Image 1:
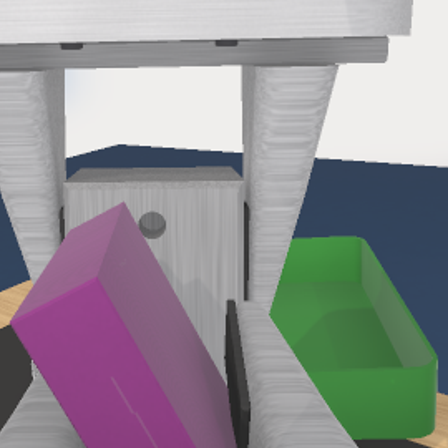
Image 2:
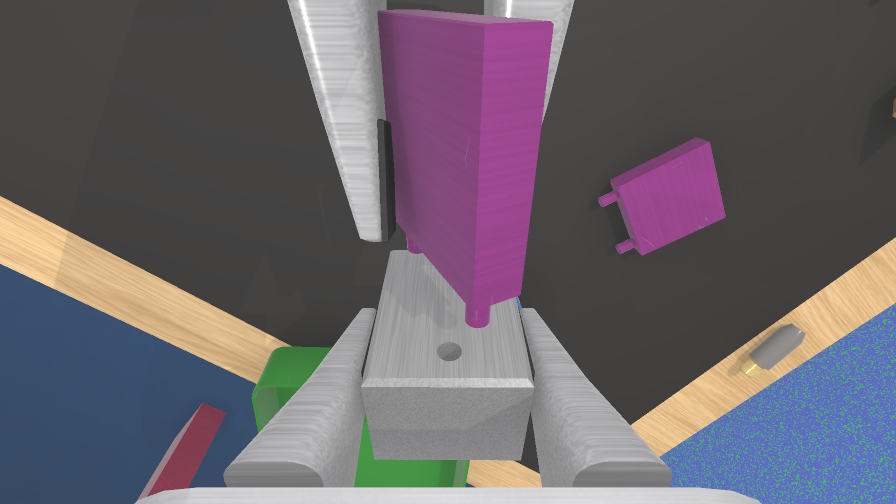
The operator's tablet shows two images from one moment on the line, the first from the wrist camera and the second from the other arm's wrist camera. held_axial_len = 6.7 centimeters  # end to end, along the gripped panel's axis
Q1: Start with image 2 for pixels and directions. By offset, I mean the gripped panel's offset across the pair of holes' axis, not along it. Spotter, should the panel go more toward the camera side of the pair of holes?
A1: No
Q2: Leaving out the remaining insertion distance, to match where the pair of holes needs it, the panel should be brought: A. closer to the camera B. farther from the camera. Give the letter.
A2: B
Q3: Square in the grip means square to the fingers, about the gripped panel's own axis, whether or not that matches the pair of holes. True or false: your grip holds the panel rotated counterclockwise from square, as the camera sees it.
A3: True
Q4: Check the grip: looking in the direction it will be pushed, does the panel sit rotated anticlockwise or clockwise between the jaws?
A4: It sits rotated anticlockwise between the jaws.
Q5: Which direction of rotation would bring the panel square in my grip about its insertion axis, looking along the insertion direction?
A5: Clockwise
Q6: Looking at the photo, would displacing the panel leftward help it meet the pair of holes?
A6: No
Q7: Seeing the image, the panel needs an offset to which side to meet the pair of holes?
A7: The right
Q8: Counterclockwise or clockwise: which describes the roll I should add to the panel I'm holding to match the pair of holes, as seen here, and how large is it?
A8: Clockwise, 28°.
